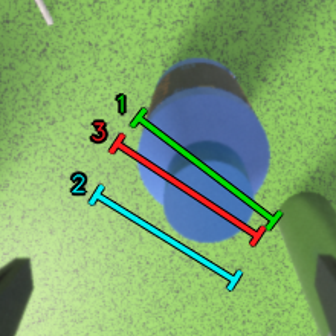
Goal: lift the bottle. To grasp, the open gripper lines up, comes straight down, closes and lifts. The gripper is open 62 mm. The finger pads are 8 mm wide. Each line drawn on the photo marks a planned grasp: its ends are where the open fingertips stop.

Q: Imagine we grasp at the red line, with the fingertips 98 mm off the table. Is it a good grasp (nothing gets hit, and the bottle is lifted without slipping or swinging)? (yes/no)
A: yes
